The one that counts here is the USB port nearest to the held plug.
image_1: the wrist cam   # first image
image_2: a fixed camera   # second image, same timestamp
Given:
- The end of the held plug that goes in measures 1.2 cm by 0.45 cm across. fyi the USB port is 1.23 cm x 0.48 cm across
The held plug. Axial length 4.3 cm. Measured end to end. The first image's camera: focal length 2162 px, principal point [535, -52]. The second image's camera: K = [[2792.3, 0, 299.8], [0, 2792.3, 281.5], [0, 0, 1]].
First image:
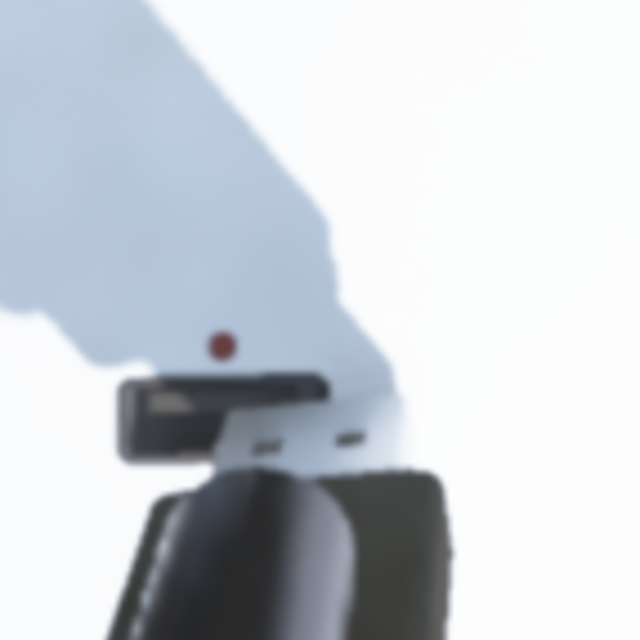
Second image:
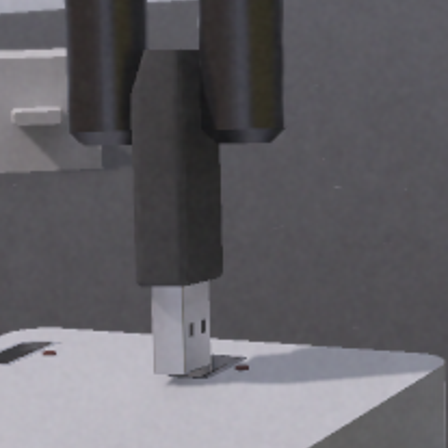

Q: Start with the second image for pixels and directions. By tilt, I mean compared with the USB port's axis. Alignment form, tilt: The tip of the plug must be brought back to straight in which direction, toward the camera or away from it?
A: The tip must be brought back 7.1° away from the camera.
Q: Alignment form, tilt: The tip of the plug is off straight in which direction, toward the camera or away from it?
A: The tip is off straight by 7.1° toward the camera.
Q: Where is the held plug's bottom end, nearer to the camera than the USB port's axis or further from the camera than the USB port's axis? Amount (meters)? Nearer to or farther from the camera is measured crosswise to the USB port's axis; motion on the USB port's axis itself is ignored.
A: nearer, 0.0056 m
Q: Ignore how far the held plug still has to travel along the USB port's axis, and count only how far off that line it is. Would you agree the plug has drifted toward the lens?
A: Yes
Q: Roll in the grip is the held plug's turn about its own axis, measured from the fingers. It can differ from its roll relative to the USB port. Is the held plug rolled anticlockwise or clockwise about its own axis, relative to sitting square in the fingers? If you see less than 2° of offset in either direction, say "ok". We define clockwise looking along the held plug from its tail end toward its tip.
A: anticlockwise
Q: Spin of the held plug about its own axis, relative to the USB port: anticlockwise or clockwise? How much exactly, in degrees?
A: anticlockwise, 8.1°
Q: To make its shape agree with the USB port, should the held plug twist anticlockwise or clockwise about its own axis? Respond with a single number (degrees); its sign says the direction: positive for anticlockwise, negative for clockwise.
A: -8.1
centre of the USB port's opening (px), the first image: [223, 419]
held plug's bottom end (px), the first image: [322, 431]
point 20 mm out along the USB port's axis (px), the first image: [212, 575]
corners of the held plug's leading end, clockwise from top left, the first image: [226, 409], [409, 391], [418, 453], [237, 471]
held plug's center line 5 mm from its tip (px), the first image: [315, 470]
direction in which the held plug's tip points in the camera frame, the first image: [0.01, -0.27, 0.96]
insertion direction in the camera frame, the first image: [-0.11, -0.23, 0.97]
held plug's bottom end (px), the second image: [182, 370]
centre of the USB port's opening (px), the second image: [207, 366]
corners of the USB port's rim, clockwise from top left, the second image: [171, 375], [210, 355], [241, 358], [203, 377]
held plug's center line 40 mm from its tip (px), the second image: [174, 73]
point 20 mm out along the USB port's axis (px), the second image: [202, 223]
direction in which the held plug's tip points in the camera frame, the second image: [0.02, 1.00, 0.07]
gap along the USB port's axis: 0.0009 m
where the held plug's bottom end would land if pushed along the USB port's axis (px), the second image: [182, 376]
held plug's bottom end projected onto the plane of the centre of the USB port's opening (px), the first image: [322, 425]
